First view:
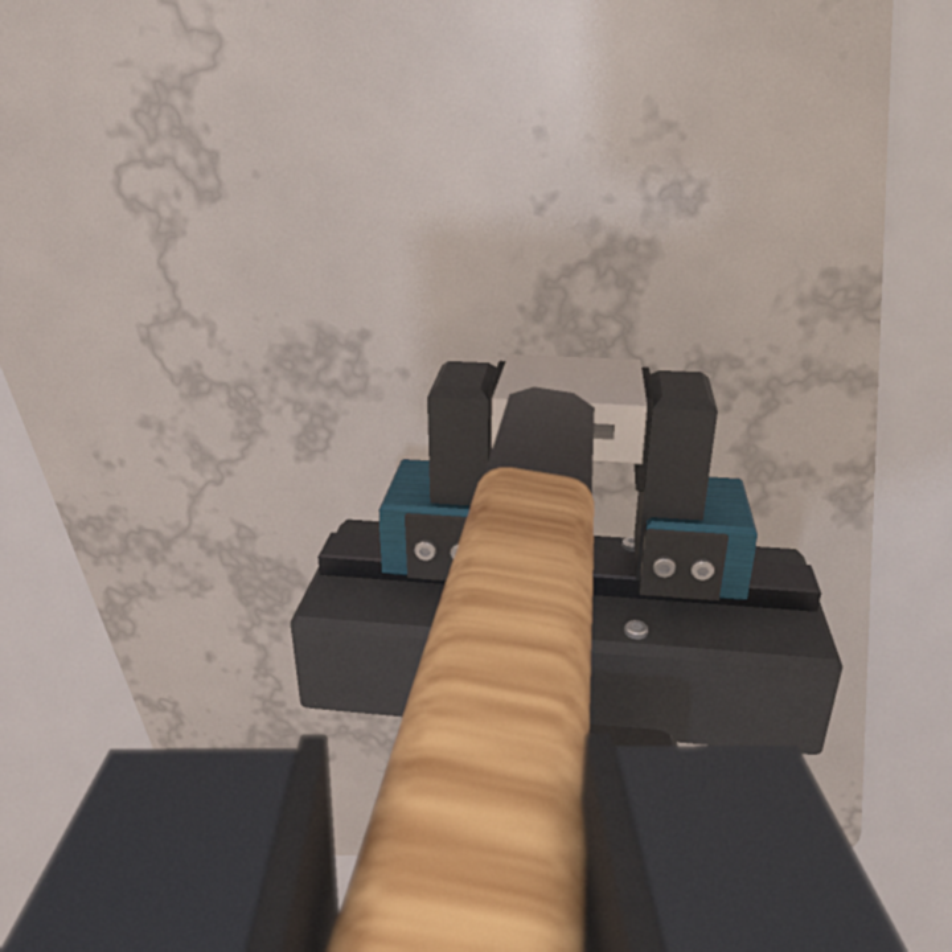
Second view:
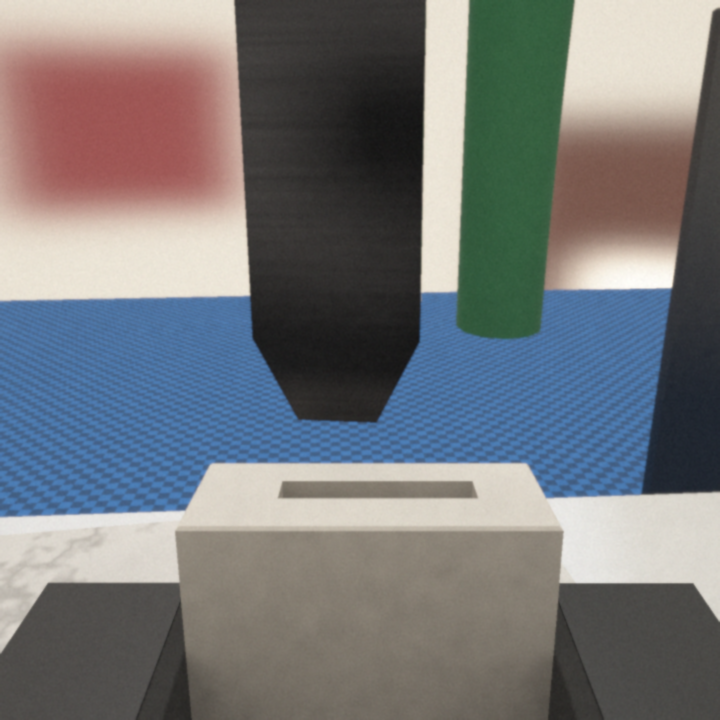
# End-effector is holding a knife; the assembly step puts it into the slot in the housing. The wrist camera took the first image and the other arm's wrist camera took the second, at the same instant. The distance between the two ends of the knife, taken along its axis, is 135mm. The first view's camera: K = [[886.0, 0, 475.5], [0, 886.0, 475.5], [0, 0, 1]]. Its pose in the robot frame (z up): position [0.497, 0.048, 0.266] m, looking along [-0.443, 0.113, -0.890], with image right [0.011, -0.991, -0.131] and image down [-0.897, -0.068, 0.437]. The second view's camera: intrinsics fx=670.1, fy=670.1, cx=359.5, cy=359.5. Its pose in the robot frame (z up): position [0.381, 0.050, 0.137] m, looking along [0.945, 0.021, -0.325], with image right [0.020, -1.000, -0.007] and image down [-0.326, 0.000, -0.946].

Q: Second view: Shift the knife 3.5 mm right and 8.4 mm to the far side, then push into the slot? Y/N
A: No. That move goes the wrong way. Turn the knife 6.4 degrees counterclockwise, as seen from its back end. Move the knife 3.5 mm right and 8.4 mm to the near side. Then push it straight in.
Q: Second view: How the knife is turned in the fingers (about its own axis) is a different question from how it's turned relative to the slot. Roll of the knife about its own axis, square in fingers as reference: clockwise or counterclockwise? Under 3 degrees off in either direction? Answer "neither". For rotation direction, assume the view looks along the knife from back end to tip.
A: clockwise
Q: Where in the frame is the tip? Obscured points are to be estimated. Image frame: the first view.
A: (553, 392)
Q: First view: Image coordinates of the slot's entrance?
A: (571, 429)
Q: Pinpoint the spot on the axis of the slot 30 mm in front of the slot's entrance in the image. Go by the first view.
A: (565, 492)
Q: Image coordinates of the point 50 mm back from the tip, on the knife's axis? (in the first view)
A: (533, 506)
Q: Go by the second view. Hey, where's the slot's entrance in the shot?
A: (377, 489)
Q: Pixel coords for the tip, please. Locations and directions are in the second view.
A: (337, 419)
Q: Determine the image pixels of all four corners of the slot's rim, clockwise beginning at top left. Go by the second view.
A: (282, 481), (472, 481), (478, 498), (277, 498)
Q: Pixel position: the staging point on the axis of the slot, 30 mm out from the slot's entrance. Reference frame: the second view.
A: (377, 109)
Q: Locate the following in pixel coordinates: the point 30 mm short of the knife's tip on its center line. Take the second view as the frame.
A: (331, 78)
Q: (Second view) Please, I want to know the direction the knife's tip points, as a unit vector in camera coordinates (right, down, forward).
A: [0.01, 0.96, 0.28]
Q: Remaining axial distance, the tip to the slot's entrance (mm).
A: 3.1 mm
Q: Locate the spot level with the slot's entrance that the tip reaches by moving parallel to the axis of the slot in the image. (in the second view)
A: (338, 449)
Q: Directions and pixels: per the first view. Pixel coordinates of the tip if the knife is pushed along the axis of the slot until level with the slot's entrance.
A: (554, 387)
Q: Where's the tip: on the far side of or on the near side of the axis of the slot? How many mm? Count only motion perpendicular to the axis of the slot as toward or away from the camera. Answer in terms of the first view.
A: near side, 8.0 mm
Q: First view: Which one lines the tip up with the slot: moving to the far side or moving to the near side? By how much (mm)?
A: far side, 8.0 mm
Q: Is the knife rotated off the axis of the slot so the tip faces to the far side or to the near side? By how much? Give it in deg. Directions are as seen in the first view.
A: near side, 0.5 degrees
